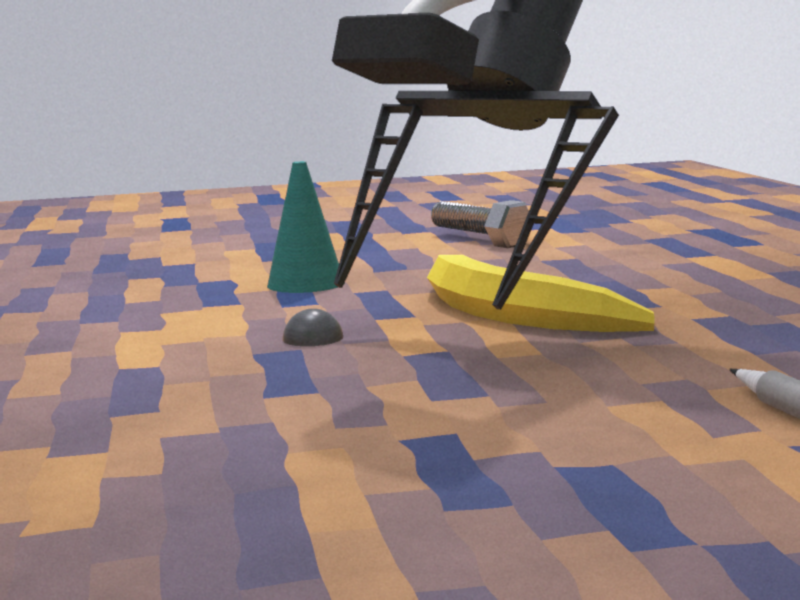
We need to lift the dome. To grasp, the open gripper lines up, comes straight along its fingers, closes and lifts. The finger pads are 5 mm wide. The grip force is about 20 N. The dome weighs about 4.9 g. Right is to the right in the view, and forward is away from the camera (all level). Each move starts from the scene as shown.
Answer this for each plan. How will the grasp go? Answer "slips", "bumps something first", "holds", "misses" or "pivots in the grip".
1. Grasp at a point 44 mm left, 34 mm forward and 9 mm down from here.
misses
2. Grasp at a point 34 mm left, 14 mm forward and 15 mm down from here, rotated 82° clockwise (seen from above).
misses
